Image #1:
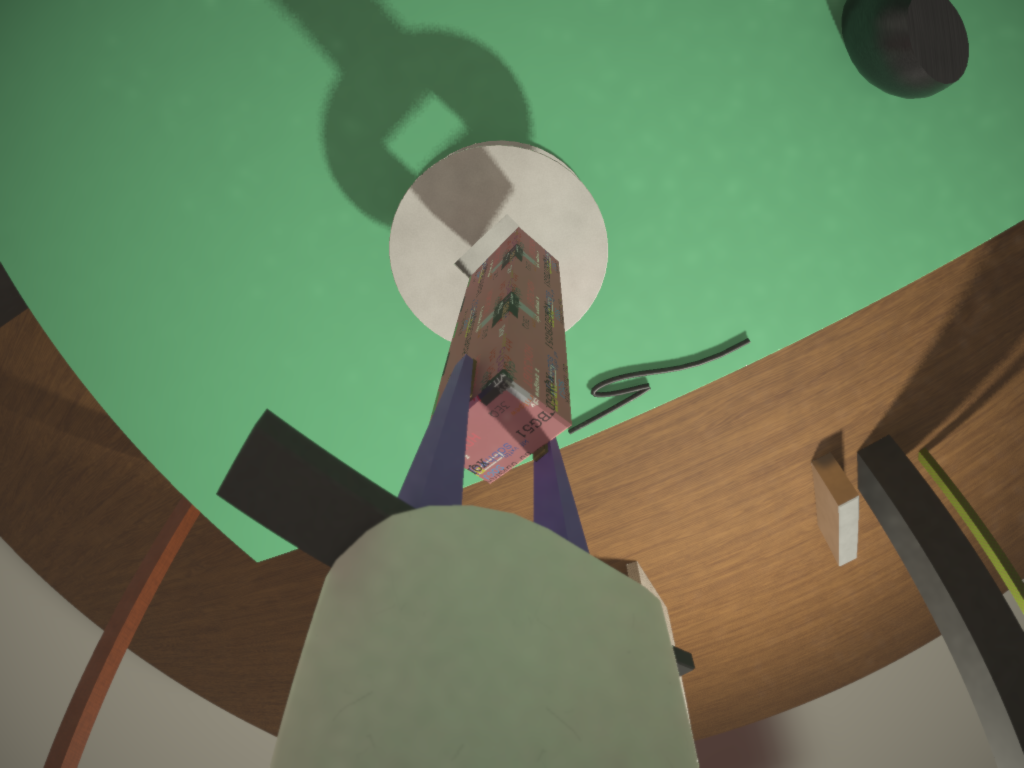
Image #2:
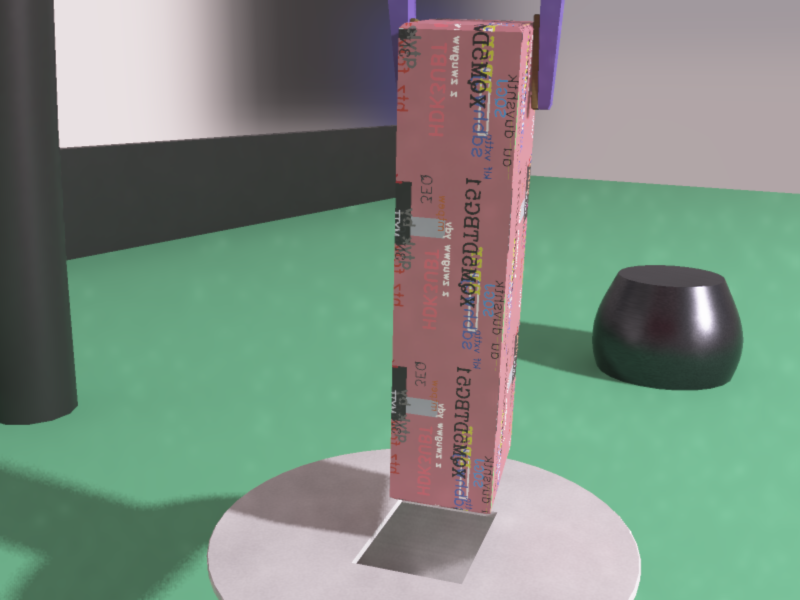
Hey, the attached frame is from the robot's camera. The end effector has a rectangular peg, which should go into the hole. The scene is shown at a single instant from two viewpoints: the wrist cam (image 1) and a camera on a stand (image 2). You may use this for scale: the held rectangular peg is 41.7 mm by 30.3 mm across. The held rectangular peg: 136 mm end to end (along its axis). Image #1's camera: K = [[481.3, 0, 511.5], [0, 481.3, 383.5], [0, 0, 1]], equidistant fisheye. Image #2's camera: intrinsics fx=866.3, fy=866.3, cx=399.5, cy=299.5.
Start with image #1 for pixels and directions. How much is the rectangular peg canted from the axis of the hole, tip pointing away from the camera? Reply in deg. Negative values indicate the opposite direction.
-6
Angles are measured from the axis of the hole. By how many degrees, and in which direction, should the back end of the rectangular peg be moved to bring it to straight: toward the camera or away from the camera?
6°, toward the camera
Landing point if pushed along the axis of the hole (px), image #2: [452, 529]
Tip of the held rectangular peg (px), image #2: [453, 472]
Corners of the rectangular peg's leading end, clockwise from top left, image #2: [424, 437], [506, 449], [486, 514], [394, 499]
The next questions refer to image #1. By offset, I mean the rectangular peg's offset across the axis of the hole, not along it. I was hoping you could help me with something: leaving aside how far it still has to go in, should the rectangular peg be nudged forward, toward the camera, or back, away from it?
back
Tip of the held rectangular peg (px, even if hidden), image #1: [513, 268]
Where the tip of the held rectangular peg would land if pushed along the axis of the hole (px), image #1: [514, 257]
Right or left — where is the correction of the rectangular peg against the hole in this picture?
Left
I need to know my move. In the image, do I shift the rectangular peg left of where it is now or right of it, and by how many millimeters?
Left of it, 9 mm
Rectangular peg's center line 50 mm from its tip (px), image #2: [460, 325]
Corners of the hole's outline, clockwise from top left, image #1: [453, 264], [507, 213], [546, 253], [492, 300]
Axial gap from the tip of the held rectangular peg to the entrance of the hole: 20 mm
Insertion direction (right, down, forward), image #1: [0.02, -0.53, 0.85]
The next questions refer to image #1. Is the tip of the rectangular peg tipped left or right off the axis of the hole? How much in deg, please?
Right, 1°
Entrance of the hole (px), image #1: [499, 258]
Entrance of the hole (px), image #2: [428, 536]
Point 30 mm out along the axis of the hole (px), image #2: [430, 448]
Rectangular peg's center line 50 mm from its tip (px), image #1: [509, 310]
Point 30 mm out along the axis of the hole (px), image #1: [497, 274]
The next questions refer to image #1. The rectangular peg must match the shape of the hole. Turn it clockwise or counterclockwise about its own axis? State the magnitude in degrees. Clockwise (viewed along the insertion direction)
Clockwise, 4°
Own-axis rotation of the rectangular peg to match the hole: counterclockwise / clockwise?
Clockwise
